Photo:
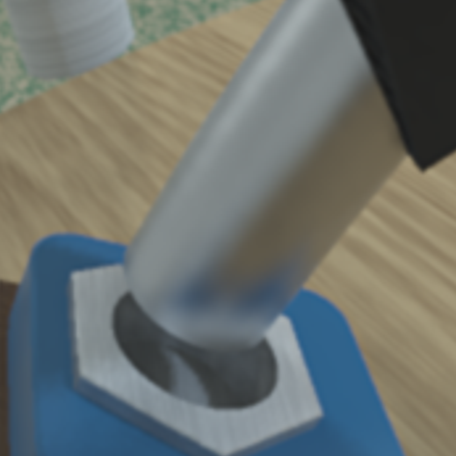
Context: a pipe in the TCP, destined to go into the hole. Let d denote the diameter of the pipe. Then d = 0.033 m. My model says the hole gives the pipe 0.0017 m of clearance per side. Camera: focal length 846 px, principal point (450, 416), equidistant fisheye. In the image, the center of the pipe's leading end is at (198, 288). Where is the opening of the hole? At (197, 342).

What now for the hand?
Tilt the pipe's rear end 5° left and 3° to the far side, pivoting on its leading end. Move the pipe 4.9 mm right and 5.9 mm to the near side. Then push it straight in.
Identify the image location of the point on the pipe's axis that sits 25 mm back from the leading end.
(260, 196)
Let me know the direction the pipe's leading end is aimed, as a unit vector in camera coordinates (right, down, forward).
[-0.62, 0.59, 0.52]
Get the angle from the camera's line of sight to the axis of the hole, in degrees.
54
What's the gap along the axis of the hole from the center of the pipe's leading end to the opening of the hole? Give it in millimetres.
7.6 mm
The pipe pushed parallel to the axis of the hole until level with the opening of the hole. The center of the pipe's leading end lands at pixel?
(183, 316)
